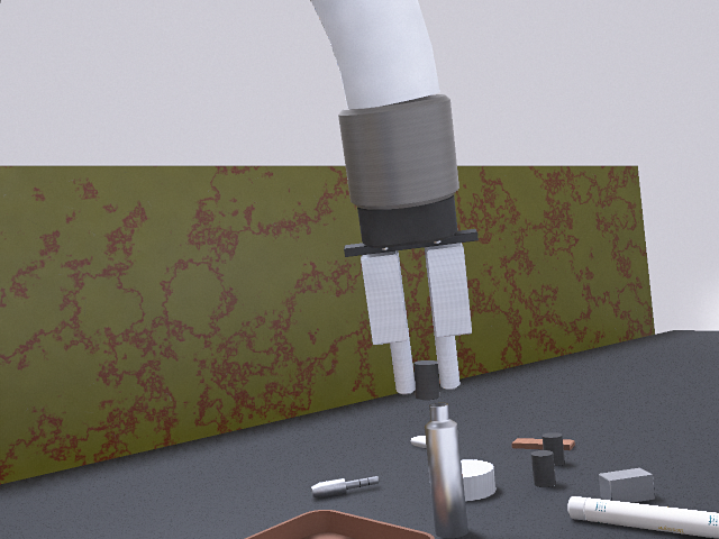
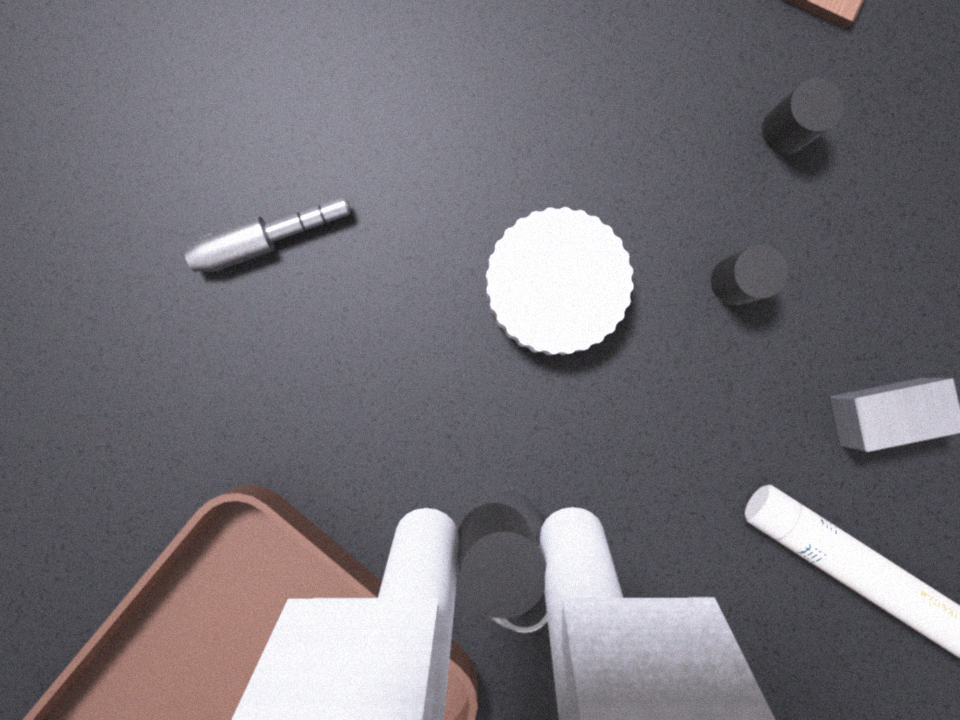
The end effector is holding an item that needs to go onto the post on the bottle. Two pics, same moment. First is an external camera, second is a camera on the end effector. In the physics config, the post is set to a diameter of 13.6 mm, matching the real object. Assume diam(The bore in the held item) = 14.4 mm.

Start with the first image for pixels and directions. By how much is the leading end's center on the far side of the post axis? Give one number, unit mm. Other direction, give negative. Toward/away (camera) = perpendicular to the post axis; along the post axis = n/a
+15
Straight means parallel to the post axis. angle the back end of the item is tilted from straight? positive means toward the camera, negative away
+3°
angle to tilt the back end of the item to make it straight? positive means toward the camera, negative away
-3°
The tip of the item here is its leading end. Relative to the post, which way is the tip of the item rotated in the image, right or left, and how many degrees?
Left, 4 degrees
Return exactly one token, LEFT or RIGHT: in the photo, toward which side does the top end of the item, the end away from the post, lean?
RIGHT
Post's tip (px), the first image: (438, 404)
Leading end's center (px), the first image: (427, 397)
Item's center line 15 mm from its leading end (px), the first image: (426, 376)
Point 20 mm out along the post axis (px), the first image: (435, 375)
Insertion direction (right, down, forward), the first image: [0.10, 0.99, 0.00]
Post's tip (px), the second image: (524, 603)
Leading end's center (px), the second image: (494, 539)
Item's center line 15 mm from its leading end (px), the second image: (499, 559)
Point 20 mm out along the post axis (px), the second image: (530, 633)
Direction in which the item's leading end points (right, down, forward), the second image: [-0.06, -0.04, 1.00]
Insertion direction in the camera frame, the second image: [0.00, 0.02, 1.00]
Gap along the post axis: 3 mm
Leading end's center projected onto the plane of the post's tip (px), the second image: (493, 536)
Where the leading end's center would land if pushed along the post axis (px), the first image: (427, 401)
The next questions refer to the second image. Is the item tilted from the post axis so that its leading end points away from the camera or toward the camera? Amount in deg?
3° toward
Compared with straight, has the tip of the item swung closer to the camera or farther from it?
closer
